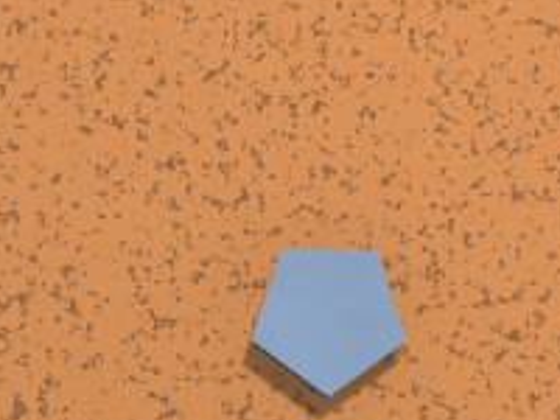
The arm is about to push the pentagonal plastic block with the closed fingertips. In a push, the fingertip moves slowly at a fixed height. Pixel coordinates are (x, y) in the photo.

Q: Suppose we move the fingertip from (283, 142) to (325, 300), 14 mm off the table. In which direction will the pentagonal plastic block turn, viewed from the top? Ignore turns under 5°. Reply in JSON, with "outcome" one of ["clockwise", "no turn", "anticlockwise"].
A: {"outcome": "no turn"}
